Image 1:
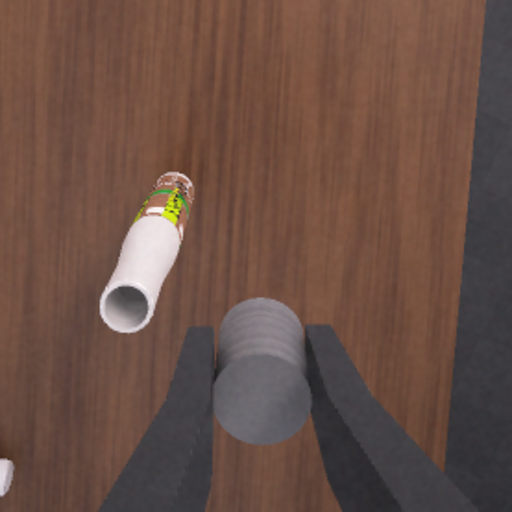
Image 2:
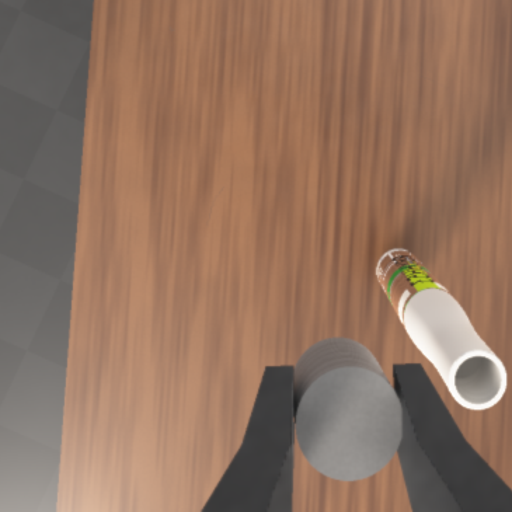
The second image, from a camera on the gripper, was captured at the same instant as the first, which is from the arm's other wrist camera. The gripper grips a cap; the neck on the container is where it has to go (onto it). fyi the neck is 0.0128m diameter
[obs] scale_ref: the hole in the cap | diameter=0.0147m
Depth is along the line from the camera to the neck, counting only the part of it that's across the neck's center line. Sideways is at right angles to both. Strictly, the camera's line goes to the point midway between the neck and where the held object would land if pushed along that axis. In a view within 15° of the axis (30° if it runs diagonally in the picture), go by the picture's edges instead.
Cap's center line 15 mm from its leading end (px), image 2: [345, 410]
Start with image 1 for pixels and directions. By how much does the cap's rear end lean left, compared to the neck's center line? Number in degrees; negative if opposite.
1
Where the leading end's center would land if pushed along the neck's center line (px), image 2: [334, 369]
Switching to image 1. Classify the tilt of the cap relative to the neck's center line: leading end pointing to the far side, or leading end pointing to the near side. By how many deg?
5° to the near side
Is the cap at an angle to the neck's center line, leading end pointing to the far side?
No
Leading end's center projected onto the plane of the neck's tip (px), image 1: [259, 319]
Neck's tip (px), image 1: [126, 307]
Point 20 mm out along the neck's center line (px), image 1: [108, 351]
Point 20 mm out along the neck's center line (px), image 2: [508, 421]
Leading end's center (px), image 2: [336, 384]
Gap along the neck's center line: 8.3 mm
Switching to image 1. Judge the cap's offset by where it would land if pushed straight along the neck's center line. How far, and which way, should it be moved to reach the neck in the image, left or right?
31.3 mm left
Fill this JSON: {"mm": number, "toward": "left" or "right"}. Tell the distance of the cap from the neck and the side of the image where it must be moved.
{"mm": 31.3, "toward": "left"}
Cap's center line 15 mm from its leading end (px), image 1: [261, 379]
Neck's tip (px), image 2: [478, 380]
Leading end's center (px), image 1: [261, 336]
